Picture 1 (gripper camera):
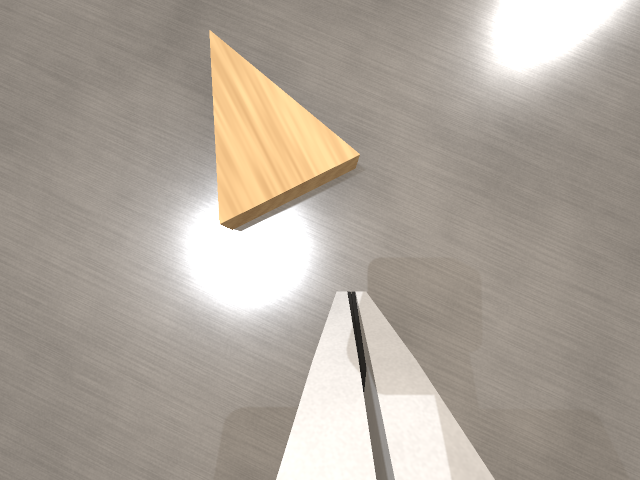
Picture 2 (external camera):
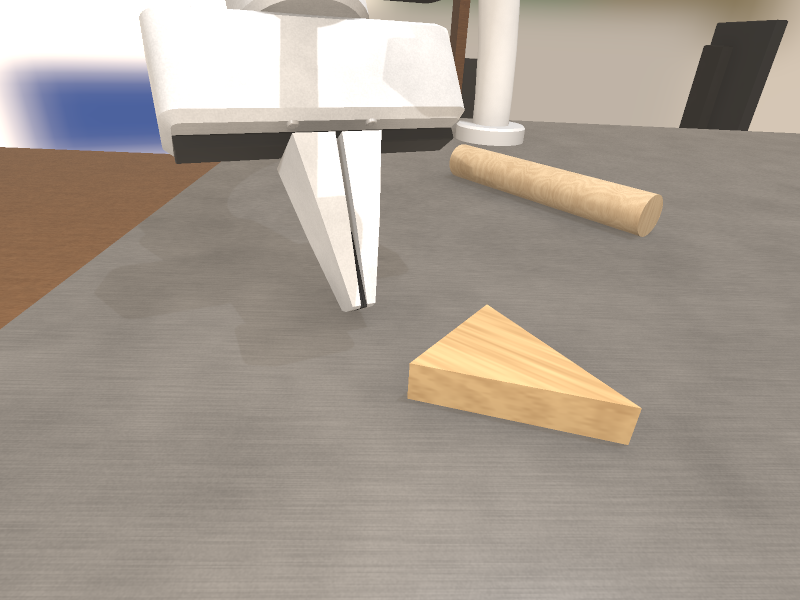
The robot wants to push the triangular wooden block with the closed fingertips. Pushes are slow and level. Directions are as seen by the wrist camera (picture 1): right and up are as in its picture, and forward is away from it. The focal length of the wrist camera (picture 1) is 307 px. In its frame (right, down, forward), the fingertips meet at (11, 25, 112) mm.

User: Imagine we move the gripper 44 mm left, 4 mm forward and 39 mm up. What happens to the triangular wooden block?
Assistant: It slides, and turns clockwise by about 25° (seen from above).
